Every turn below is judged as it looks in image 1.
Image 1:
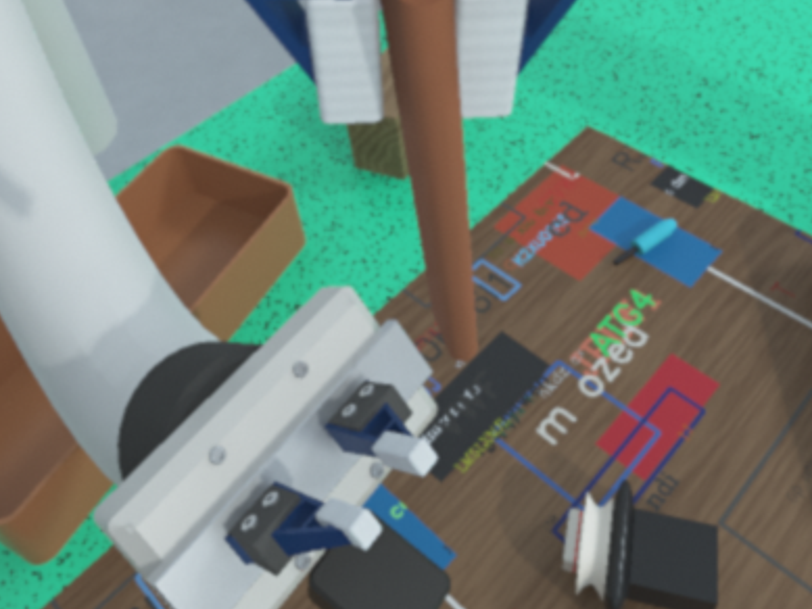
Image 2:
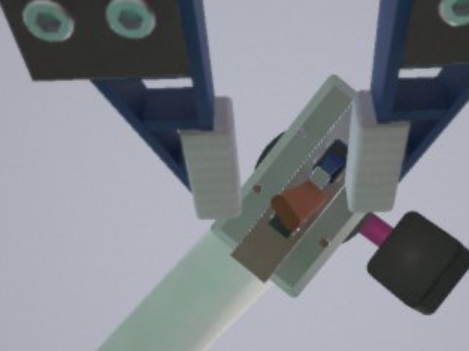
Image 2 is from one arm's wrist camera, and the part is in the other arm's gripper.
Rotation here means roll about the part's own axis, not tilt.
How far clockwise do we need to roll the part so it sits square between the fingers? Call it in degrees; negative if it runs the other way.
+17
